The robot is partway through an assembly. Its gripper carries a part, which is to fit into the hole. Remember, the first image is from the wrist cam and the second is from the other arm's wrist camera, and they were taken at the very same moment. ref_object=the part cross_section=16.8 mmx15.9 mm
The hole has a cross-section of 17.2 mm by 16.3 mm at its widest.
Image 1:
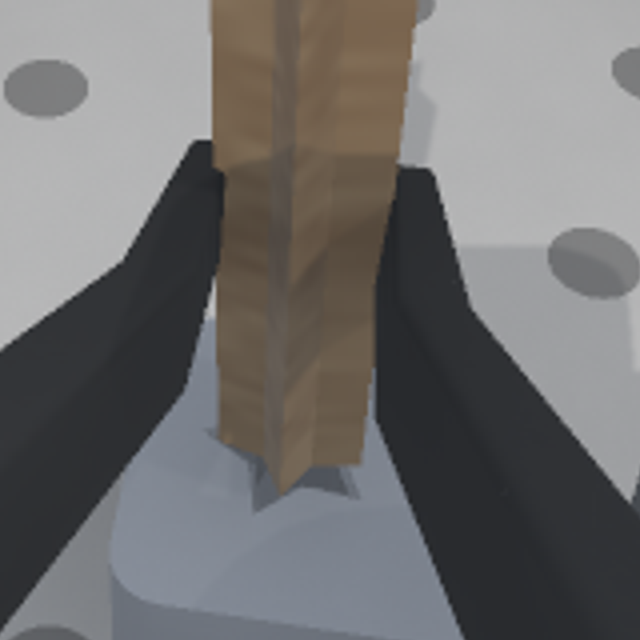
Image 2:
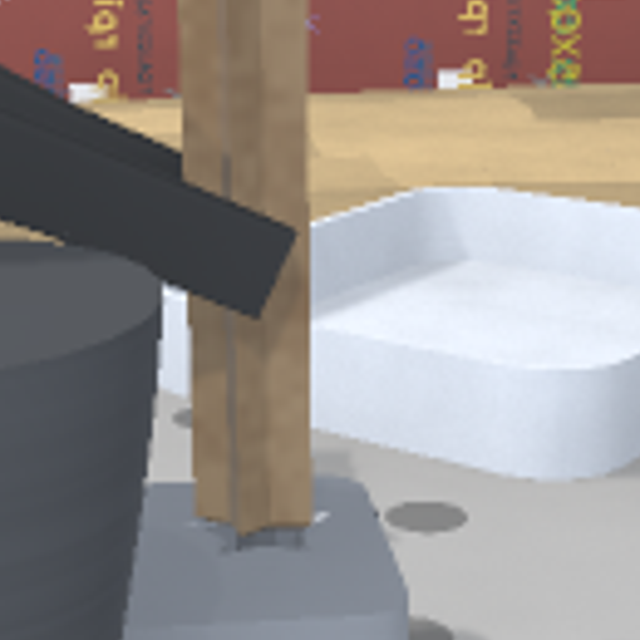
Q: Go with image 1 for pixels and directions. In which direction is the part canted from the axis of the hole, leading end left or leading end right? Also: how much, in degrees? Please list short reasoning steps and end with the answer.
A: Leading end at (292, 437)
50 mm back along its center line: (309, 128)
If it were straight, that would be at (339, 133)
The difference has a component of 30.4 px left
At about 11.1 px/mm, that's 30.4 / 11.1 = 2.7 mm
Its upper end leans asin(2.7 / 50) = 3° that way, so its leading end points right
Answer: 3° right
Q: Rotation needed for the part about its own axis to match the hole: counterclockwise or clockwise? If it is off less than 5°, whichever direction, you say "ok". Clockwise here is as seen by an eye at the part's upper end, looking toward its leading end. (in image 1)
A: Clockwise
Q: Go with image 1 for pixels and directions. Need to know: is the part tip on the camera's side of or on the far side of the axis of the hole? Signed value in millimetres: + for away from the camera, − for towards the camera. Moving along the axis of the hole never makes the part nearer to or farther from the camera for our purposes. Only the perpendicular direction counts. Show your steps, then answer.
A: Image 1: leading end at (292, 437), hole at (292, 443)
Image 2: leading end at (258, 520), hole at (258, 528)
Let g be the gap along the axis, d the offset away from image 1's camera, and s the offset to the right in image 1
s ≈ 0.0 mm
In image 1 it looks 0.7 mm out along the axis: 0.55 g + 0.84 d = 0.7
In image 2 it looks 1.1 mm out along the axis: 0.92 g + 0.03 d - 0.39 s = 1.1
Solving: g = 1.2 mm, d = 0.1 mm
Answer: 0.1
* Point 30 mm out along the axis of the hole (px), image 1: (316, 282)
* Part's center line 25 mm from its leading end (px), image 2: (254, 343)
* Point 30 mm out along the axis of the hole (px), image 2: (254, 318)
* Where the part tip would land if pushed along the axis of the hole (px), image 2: (258, 528)
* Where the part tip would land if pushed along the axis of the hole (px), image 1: (292, 443)
